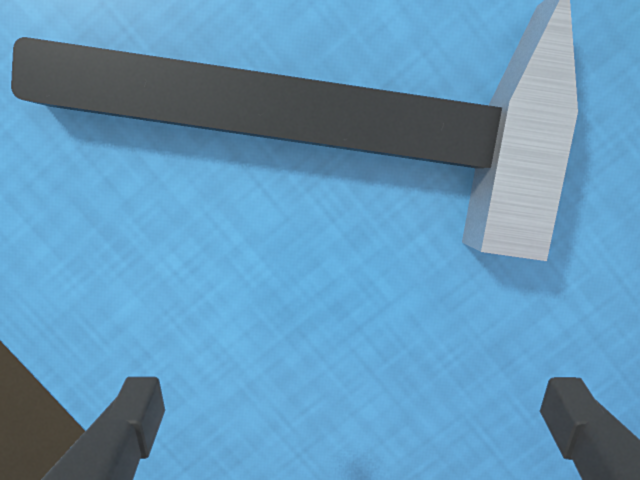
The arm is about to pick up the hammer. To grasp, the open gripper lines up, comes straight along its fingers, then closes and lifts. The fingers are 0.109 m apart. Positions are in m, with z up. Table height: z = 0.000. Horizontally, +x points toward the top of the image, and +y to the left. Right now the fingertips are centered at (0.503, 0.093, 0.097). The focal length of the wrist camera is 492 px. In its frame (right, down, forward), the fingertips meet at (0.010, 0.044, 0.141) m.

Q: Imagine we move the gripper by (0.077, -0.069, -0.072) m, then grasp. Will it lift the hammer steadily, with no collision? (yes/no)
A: yes

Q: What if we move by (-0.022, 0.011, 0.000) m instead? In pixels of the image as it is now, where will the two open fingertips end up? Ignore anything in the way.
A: (129, 464) and (501, 464)

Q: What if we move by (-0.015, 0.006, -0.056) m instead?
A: (193, 366) and (462, 366)
